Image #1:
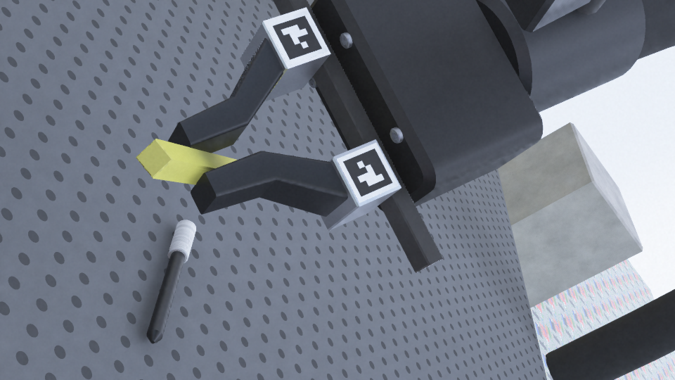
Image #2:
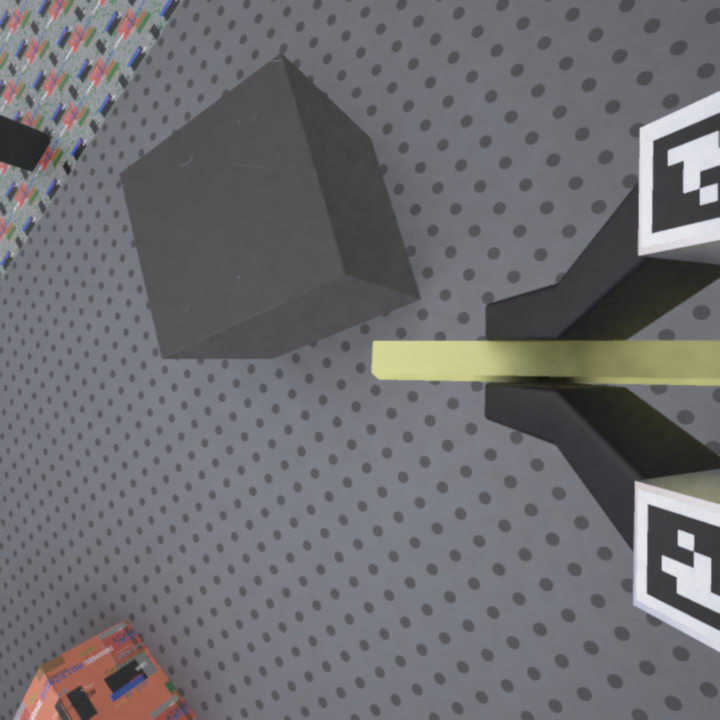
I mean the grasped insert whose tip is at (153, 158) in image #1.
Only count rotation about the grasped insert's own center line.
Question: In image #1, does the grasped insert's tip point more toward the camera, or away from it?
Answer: Toward
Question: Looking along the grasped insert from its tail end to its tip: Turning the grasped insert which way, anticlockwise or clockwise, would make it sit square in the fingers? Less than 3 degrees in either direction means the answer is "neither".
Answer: Anticlockwise
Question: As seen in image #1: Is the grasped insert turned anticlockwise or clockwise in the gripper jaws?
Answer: Anticlockwise
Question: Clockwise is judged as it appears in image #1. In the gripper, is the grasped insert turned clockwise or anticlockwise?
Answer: Anticlockwise
